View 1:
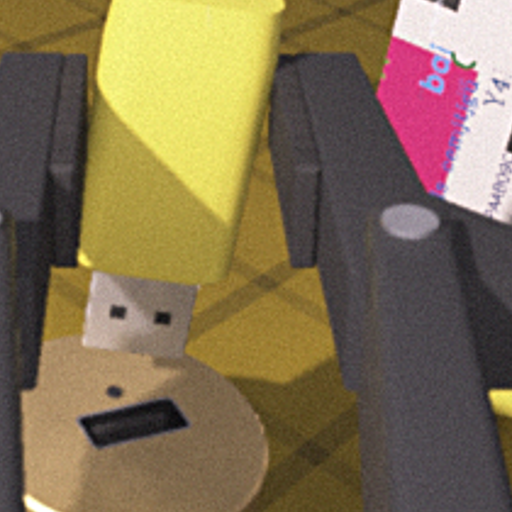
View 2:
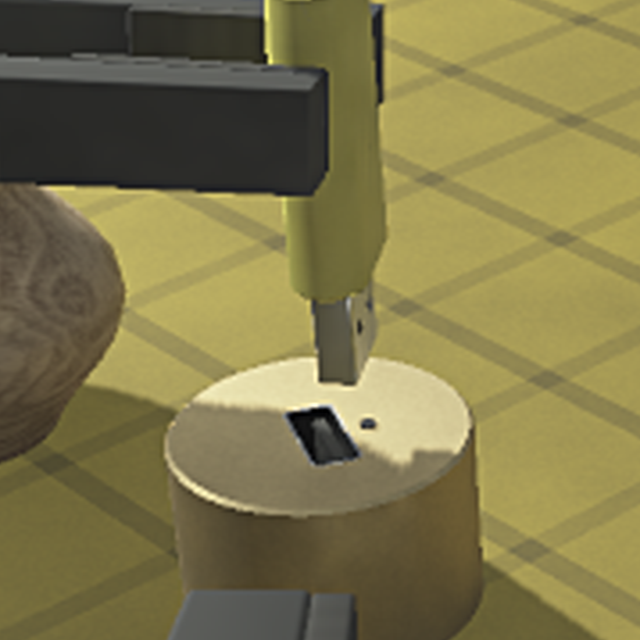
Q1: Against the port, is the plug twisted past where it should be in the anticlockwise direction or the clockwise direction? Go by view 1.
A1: clockwise
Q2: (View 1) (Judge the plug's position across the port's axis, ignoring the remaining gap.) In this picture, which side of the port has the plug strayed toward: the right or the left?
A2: It has strayed toward the left.
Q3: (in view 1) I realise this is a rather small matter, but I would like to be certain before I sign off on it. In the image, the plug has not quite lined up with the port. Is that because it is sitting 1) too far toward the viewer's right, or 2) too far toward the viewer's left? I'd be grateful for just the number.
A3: 2
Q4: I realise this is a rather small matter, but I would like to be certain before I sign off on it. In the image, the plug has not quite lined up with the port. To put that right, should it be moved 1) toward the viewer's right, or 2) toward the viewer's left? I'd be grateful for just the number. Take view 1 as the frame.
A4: 1
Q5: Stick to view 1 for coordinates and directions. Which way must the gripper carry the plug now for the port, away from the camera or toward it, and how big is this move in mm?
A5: Toward the camera, 3.3 mm.
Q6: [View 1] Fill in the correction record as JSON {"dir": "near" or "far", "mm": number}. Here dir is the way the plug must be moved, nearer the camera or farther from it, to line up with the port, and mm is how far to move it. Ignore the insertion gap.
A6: {"dir": "near", "mm": 3.3}
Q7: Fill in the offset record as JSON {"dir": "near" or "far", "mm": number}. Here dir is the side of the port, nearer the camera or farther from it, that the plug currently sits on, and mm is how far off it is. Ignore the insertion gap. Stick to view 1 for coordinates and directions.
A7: {"dir": "far", "mm": 3.3}
